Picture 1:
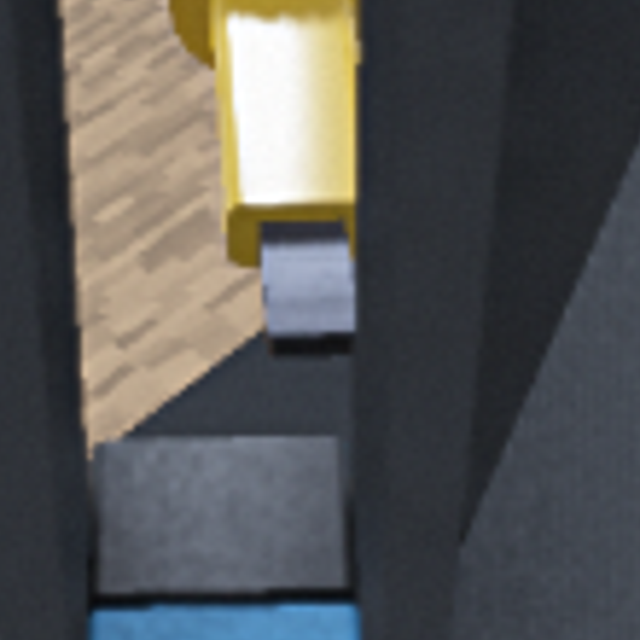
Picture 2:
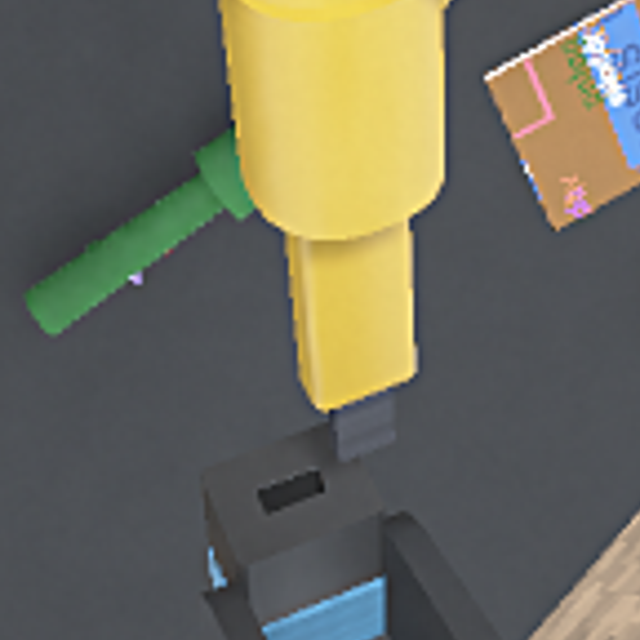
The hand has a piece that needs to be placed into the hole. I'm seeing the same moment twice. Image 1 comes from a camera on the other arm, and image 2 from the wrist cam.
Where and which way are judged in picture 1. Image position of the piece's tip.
[312, 345]

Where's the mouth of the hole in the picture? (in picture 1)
[221, 505]

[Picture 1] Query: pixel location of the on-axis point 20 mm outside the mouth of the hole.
[216, 281]

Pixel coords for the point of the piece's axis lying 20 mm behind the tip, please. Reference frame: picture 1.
[293, 144]

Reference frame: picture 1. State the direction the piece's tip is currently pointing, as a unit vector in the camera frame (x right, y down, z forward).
[0.06, 0.75, -0.66]

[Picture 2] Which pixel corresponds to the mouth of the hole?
[291, 490]

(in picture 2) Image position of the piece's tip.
[363, 444]

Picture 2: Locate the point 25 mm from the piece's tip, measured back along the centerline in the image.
[350, 267]

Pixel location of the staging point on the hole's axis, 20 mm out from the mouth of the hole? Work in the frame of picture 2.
[283, 363]

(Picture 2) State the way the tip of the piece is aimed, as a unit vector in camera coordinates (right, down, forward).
[0.05, 0.76, 0.64]

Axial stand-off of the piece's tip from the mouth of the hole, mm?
9 mm

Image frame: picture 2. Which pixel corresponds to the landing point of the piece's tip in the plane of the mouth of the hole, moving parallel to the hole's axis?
[364, 501]

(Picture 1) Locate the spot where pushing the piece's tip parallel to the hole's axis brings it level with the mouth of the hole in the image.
[319, 456]

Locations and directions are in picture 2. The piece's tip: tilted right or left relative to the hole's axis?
Right

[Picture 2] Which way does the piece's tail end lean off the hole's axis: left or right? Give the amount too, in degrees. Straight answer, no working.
2 degrees left

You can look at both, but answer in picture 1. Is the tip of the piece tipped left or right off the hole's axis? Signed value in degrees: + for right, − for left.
+1

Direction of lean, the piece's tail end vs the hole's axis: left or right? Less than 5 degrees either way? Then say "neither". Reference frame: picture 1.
neither
